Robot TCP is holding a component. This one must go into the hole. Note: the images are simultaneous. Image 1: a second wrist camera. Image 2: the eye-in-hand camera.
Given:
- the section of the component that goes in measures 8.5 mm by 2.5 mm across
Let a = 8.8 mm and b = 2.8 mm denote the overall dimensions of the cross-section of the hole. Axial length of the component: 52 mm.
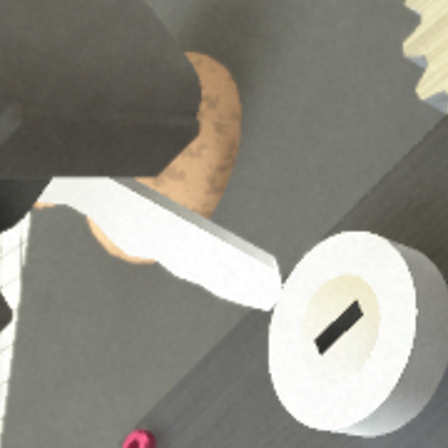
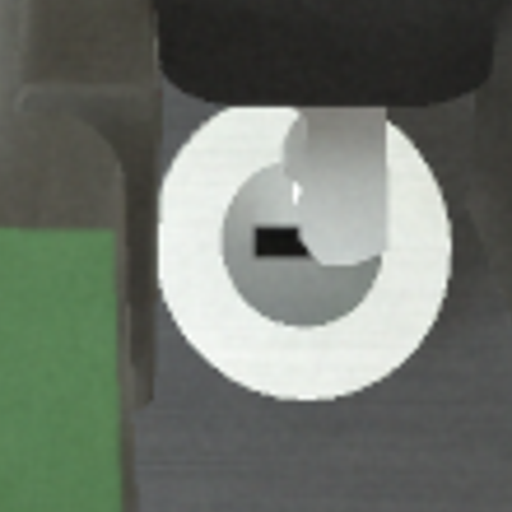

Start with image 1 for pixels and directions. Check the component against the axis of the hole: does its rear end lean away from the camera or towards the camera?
Away
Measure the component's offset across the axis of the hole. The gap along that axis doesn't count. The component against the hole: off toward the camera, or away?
toward the camera
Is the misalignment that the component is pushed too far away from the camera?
No
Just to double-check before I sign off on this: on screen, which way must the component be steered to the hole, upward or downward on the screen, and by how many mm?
Downward, 1.6 mm
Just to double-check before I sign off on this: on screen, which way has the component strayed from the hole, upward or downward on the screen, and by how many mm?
Upward, 1.6 mm
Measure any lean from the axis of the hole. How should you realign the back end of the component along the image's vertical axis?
Tilt it down
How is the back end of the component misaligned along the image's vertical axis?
Tilted up
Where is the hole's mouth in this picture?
(338, 327)
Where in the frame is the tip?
(275, 297)
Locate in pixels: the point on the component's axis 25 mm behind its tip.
(89, 196)
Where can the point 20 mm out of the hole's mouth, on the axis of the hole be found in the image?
(222, 296)
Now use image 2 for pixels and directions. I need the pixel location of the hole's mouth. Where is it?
(301, 242)
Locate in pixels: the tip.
(336, 250)
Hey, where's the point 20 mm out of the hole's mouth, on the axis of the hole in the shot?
(320, 258)
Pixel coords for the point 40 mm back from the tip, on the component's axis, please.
(322, 13)
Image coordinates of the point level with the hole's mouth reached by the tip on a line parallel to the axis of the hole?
(323, 240)
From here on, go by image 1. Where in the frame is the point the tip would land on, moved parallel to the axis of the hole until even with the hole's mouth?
(347, 317)
